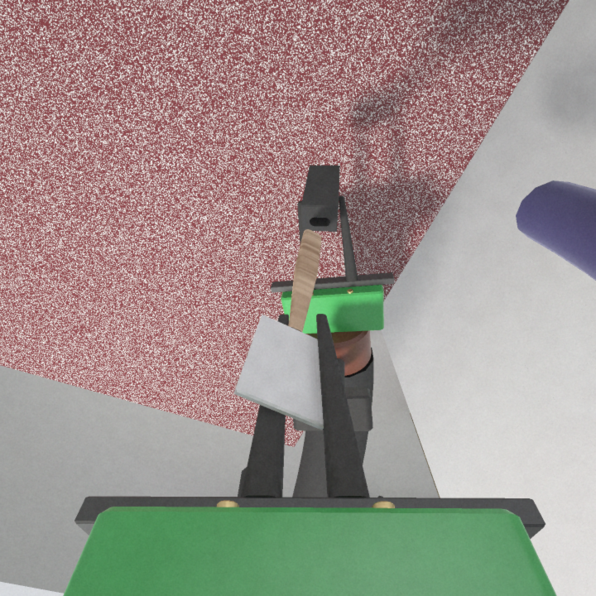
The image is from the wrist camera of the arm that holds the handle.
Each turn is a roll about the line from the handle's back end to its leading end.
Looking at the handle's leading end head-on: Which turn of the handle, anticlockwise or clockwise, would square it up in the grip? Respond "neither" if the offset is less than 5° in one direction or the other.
Clockwise

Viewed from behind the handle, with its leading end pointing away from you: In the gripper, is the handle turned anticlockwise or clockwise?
Clockwise

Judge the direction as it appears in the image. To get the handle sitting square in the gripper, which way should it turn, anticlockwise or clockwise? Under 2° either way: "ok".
Anticlockwise
